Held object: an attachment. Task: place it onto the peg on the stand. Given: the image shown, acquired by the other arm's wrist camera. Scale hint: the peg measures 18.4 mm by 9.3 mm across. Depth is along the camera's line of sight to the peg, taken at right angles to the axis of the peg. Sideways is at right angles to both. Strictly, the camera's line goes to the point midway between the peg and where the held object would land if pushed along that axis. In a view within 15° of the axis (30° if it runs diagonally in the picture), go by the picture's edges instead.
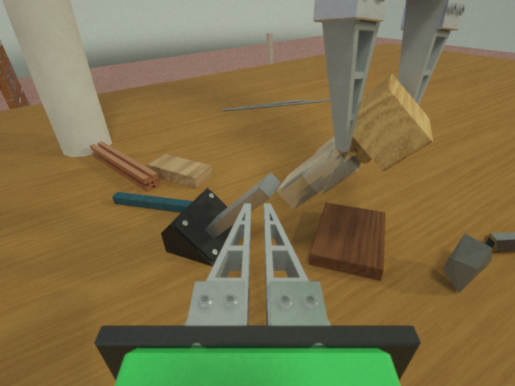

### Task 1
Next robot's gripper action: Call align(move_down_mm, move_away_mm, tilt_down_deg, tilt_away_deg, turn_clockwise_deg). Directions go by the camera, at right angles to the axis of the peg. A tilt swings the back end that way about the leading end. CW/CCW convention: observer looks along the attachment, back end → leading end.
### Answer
align(-10.8, -10.2, 0, -3, -2)

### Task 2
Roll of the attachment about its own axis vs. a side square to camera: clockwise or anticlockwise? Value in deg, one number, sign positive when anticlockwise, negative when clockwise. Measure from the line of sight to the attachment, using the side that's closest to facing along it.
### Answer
12

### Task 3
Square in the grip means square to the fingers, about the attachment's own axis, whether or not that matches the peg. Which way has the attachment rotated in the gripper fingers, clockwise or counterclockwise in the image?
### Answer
Counterclockwise

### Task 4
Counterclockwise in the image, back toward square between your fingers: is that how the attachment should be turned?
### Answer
No
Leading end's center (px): [290, 191]
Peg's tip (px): [270, 184]
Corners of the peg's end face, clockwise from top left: [270, 172], [280, 182], [270, 198], [259, 186]
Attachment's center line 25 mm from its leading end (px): [320, 169]
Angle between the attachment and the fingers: 45°
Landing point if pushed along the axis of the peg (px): [288, 192]
